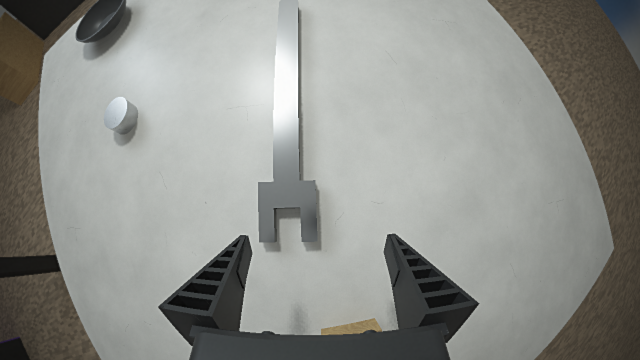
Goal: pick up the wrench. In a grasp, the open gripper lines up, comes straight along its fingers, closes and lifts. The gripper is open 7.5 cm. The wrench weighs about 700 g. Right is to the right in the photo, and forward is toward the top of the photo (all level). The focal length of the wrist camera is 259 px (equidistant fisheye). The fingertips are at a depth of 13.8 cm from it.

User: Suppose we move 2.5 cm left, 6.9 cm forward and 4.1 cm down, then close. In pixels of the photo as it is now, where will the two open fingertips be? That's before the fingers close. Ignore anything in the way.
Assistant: (235, 146) and (334, 144)

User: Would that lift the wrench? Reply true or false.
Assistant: false

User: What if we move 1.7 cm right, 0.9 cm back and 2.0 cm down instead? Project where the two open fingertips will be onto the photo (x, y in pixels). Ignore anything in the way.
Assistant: (284, 256) and (402, 253)

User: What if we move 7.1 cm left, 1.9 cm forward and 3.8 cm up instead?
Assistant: (108, 202) and (236, 205)

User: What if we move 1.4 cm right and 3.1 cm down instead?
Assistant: (282, 241) and (392, 238)

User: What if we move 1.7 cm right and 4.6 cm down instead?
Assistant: (290, 239) and (391, 237)
